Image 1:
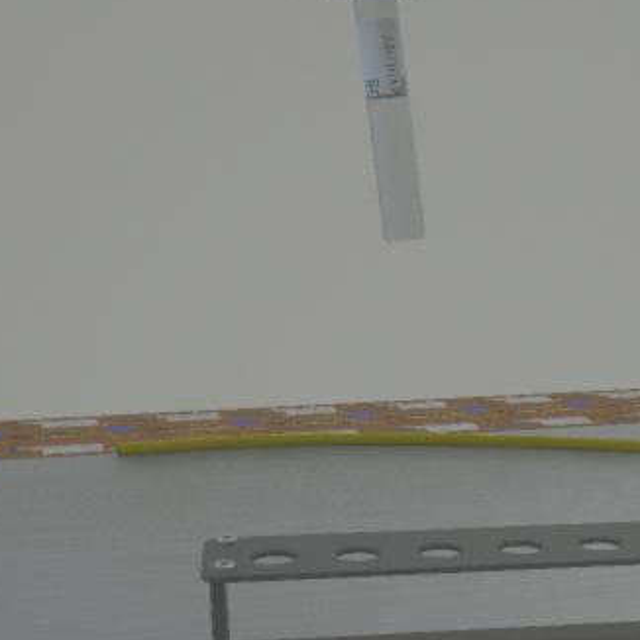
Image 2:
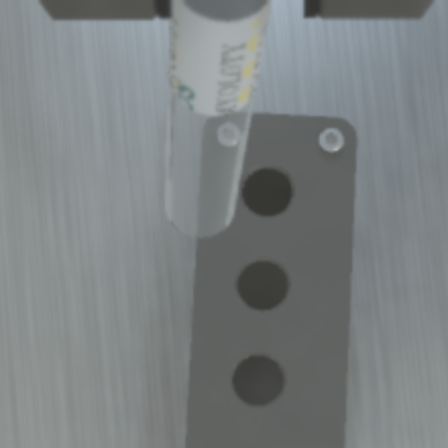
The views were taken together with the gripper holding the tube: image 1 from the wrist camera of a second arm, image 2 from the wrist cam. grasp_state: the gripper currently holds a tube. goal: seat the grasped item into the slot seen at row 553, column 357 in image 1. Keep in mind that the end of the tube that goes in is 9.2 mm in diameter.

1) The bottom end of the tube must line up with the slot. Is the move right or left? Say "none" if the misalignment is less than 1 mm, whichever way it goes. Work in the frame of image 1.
left
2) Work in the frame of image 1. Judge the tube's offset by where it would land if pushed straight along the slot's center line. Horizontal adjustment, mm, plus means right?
-12.3 mm
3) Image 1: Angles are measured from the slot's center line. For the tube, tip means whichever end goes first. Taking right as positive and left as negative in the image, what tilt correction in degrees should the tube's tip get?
-7°
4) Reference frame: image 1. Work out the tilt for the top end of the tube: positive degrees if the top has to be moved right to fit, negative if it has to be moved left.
+7°
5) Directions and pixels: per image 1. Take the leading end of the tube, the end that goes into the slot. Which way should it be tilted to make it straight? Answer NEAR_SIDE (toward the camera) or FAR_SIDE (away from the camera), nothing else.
FAR_SIDE
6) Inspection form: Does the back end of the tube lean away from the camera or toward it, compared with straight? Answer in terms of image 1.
The back end leans 4° away from the camera.
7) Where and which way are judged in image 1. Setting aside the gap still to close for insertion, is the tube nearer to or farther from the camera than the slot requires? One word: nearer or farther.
nearer
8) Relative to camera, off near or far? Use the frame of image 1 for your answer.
Near
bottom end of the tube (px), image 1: [405, 240]
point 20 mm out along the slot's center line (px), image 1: [355, 472]
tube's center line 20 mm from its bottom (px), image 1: [393, 146]
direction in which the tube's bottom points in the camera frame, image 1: [0.11, 0.97, 0.22]
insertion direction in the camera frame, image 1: [-0.01, 0.96, 0.28]
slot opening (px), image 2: [262, 284]
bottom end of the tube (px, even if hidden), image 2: [199, 208]
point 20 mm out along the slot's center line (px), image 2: [264, 254]
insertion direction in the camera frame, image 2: [-0.02, 0.09, 1.00]
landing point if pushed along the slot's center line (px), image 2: [215, 337]
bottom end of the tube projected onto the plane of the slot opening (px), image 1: [409, 562]
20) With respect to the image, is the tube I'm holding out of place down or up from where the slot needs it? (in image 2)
down
